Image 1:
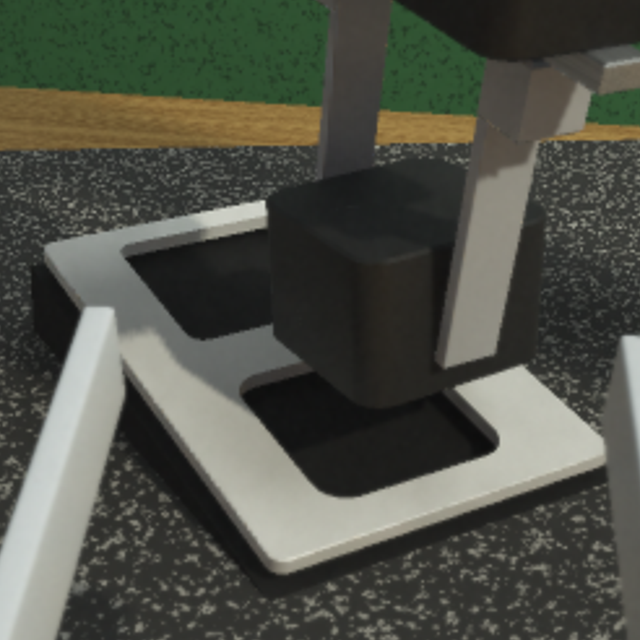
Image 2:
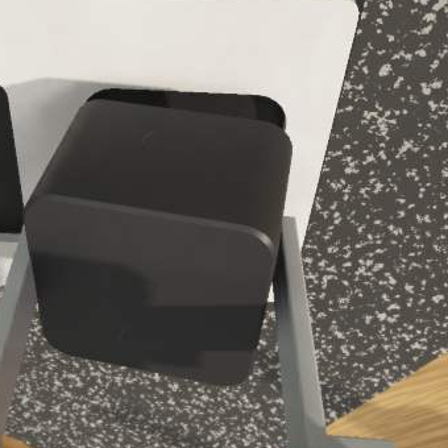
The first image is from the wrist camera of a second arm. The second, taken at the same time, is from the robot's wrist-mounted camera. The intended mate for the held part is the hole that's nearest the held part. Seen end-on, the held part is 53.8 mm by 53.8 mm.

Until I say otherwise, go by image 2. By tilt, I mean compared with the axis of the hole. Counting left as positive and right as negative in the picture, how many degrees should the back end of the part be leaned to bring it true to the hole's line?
-9°

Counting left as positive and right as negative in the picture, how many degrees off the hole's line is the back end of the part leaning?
9°

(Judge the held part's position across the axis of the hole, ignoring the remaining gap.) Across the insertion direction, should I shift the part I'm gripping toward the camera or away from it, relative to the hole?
I should shift it away from the camera.

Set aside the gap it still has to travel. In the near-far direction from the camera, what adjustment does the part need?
Move it farther from the camera.

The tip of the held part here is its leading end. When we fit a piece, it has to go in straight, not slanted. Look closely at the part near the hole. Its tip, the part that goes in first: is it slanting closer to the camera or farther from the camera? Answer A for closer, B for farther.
A

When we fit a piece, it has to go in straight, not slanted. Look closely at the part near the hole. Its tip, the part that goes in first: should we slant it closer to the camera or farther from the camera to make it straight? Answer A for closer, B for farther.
B

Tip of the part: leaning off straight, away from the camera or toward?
Toward
